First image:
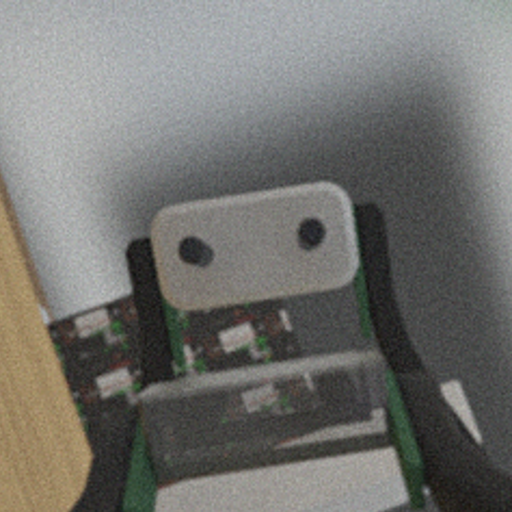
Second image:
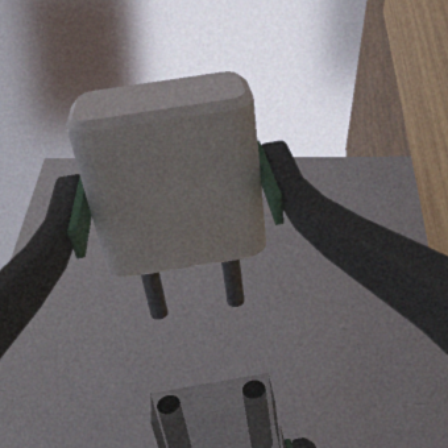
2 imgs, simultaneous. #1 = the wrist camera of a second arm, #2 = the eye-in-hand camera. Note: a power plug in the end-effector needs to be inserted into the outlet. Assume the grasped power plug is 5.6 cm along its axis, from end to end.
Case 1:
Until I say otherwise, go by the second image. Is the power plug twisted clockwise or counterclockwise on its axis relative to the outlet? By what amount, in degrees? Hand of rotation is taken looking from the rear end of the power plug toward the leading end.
0.0 degrees

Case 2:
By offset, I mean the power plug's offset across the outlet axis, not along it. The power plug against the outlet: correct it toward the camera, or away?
toward the camera

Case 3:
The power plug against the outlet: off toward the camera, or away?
away

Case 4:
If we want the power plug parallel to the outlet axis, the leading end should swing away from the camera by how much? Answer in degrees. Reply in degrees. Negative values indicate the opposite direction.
-1.4

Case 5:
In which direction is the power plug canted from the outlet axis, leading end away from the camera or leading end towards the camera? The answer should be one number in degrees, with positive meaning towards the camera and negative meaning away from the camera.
-1.4

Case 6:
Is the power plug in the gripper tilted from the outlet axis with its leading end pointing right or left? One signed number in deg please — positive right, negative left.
-0.7
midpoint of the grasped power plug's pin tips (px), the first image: (251, 240)
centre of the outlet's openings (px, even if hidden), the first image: (272, 389)
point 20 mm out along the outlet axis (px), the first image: (275, 375)
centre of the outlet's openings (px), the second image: (211, 396)
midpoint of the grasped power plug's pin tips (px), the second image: (198, 308)
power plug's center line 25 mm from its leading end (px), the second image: (182, 225)
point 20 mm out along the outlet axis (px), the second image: (197, 330)
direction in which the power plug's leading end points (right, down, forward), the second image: [0.11, 0.82, 0.56]
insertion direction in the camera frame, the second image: [0.13, 0.83, 0.54]
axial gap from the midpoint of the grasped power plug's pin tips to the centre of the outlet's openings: 6.3 mm
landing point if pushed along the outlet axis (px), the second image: (201, 327)
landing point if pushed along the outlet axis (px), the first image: (250, 239)

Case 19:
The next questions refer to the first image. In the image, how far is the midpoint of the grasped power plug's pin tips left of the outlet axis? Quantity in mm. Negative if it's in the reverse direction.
3.0

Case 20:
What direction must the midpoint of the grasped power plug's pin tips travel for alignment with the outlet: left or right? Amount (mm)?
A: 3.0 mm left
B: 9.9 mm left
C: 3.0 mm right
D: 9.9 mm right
C

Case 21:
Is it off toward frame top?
Yes
